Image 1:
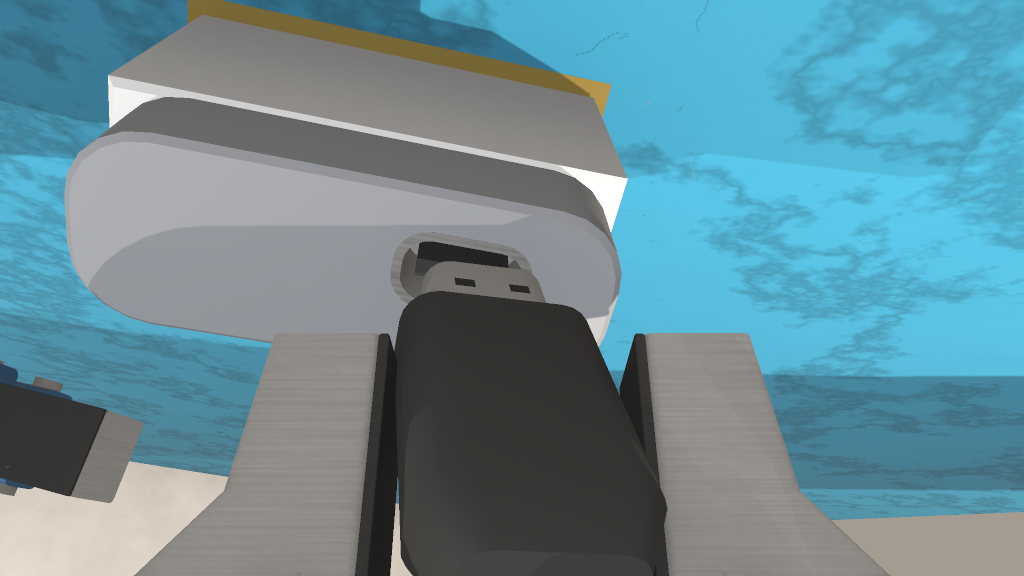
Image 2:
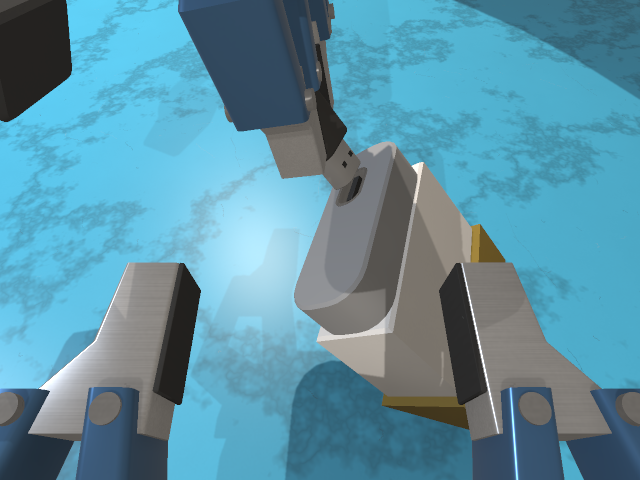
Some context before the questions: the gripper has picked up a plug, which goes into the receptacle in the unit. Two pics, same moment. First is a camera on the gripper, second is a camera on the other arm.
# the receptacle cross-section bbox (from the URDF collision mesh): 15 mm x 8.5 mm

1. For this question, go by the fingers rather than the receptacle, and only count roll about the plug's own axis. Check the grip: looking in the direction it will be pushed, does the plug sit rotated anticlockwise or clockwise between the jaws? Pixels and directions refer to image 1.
It sits rotated clockwise between the jaws.
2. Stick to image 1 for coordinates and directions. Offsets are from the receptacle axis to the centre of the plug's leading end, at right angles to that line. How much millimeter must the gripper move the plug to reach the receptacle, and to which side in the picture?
2 mm to the left
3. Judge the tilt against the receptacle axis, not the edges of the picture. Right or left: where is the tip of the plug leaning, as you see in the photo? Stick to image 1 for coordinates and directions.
left
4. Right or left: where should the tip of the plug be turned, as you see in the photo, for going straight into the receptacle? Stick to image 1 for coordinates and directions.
right
